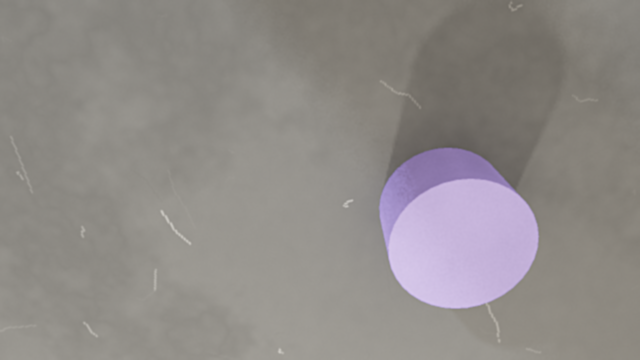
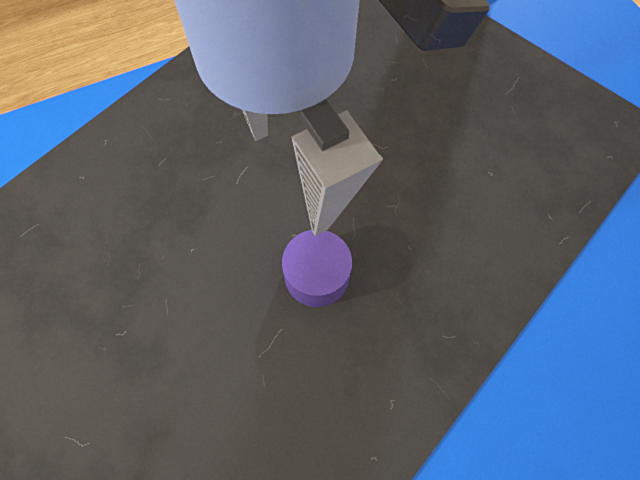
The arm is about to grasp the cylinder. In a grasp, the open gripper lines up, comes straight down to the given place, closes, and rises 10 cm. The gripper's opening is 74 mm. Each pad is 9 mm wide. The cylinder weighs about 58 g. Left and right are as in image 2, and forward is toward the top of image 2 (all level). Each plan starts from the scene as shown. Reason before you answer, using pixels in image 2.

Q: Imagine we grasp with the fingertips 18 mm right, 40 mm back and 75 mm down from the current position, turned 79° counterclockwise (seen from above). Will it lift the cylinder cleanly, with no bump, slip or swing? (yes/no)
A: Open fingertips: (269, 293) and (364, 263)
Their height above the table: 19 mm
Way in: clear.
The fingers overlap it by 13 mm from their tips.
Width at the pads: 49 mm
Once gripped, the pads press on it about 5° from head-on.
Weight: about 58 g
Center of mass: (317, 268), 8 mm horizontally from the middle of where it's gripped
The pads can hold that.
Answer: yes

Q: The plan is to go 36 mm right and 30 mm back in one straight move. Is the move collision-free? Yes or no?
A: Path of the gripper's tip: (289, 181) to (346, 225)
Height above the table: 94 mm to 94 mm
Nothing is in the way.
Answer: Yes

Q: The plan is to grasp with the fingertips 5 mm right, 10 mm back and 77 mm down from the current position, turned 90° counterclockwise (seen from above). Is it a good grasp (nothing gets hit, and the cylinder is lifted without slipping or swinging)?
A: Open fingertips: (257, 265) and (341, 221)
Their height above the table: 17 mm
Way in: clear.
The fingers overlap it by 15 mm from their tips.
They meet a corner or a slope.
That's too steep for friction to hold.
Answer: No

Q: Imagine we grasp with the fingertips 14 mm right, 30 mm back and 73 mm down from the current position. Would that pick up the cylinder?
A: Open fingertips: (288, 226) and (337, 307)
Their height above the table: 20 mm
Way in: clear.
The fingers overlap it by 12 mm from their tips.
Width at the pads: 50 mm
Once gripped, the pads press on it head-on.
Weight: about 58 g
Center of mass: (317, 268), 2 mm horizontally from the middle of where it's gripped
The pads can hold that.
Answer: Yes.

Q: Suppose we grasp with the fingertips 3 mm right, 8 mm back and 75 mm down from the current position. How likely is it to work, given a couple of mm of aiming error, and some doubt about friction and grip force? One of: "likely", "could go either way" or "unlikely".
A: Open fingertips: (275, 202) and (321, 279)
Their height above the table: 18 mm
Way in: a finger hits the cylinder at (327, 270).
Answer: unlikely
